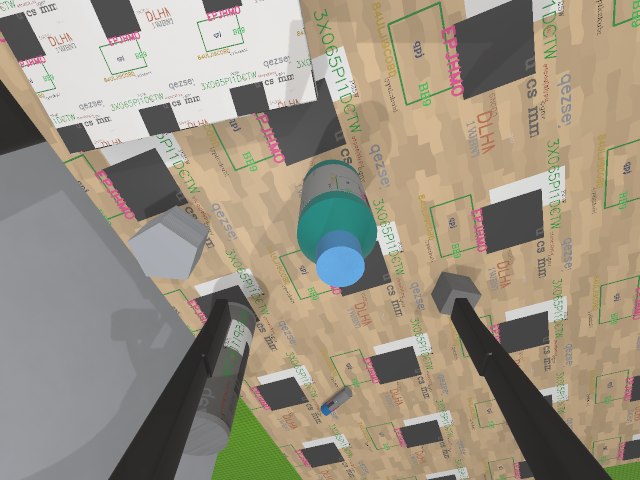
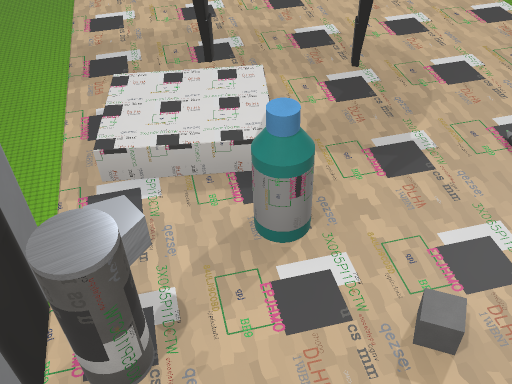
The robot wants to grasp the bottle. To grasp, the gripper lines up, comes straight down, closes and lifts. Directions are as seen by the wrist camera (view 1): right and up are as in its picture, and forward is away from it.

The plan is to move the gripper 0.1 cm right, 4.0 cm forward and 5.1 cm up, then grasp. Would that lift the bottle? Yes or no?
No

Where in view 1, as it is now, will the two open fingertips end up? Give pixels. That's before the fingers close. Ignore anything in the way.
(249, 207) and (426, 207)

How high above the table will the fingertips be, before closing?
10.9 cm

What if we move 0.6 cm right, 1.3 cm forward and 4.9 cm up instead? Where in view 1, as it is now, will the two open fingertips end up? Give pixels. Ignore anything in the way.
(249, 207) and (454, 206)

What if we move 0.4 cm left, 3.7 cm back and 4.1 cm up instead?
(190, 215) and (482, 214)
